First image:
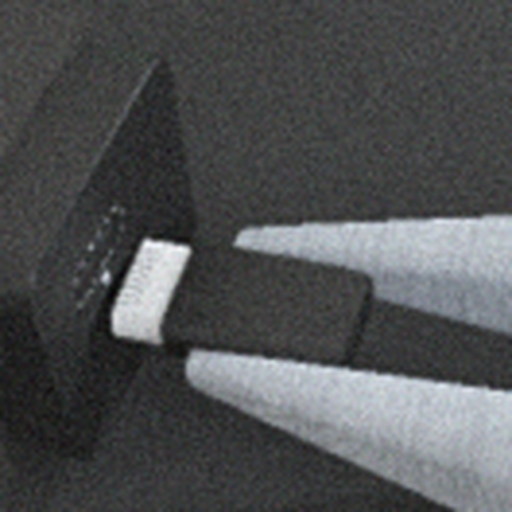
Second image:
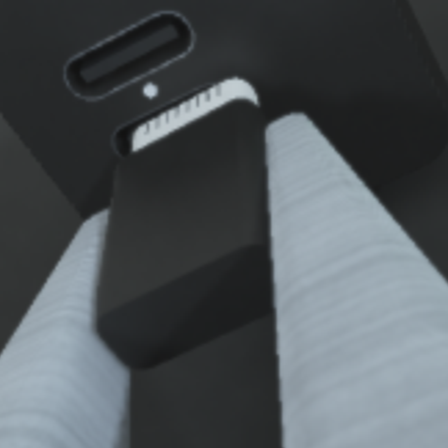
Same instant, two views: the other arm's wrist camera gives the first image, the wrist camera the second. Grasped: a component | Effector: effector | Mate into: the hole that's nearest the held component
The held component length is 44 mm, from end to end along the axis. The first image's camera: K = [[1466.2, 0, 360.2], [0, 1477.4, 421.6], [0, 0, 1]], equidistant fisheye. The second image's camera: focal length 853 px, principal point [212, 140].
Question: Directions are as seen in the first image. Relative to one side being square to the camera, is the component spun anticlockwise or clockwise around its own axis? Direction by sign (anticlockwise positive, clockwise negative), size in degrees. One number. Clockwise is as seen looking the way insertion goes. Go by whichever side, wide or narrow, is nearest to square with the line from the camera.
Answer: -35
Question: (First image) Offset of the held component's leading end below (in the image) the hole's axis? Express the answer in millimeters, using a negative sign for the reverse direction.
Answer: -3.5
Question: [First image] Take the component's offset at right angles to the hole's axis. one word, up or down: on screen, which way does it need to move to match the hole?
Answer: down
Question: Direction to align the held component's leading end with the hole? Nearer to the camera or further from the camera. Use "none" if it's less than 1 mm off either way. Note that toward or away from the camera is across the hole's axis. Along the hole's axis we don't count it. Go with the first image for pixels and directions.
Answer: nearer
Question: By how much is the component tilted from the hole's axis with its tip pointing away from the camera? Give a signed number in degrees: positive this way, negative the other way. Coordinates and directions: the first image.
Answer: -1
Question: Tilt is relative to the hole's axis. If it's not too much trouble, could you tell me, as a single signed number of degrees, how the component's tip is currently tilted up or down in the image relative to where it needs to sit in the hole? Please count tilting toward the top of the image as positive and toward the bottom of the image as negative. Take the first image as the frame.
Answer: -2°
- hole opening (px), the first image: [110, 301]
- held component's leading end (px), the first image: [131, 286]
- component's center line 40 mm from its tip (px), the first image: [337, 327]
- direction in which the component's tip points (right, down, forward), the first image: [-0.96, -0.20, 0.17]
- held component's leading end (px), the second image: [194, 120]
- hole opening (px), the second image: [174, 125]
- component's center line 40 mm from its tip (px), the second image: [195, 287]
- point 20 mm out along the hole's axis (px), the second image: [165, 197]
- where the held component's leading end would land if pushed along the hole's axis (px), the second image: [195, 112]
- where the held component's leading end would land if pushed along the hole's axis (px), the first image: [118, 283]
